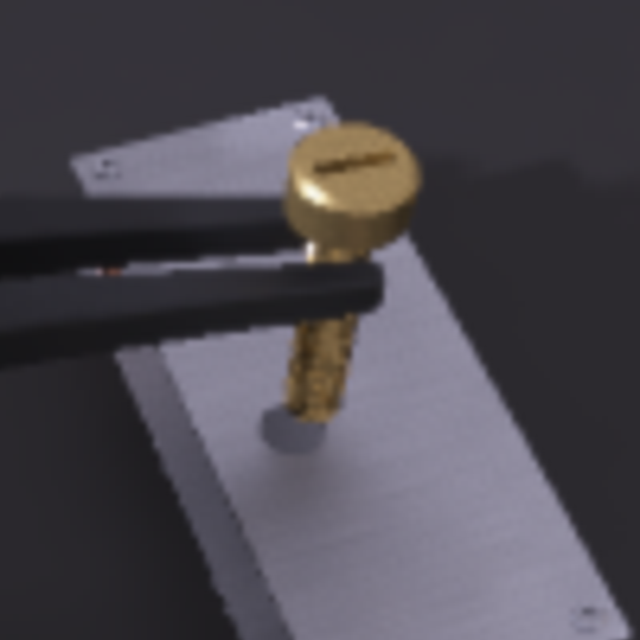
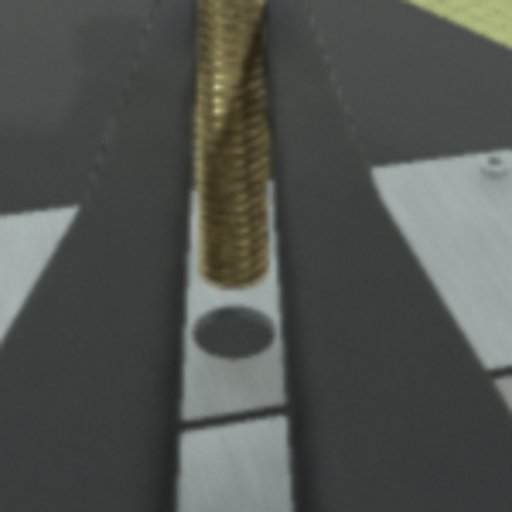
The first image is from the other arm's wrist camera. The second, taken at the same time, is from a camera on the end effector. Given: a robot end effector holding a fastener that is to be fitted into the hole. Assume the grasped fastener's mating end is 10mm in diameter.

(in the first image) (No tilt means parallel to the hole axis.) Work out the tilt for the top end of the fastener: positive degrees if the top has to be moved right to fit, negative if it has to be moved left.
-4°
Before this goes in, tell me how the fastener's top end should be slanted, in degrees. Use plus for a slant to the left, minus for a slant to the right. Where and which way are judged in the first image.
+4°
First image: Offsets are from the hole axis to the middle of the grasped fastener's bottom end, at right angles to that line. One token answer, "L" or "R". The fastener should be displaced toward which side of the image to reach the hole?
L
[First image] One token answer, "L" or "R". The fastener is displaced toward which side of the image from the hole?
R
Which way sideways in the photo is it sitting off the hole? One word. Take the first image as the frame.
right
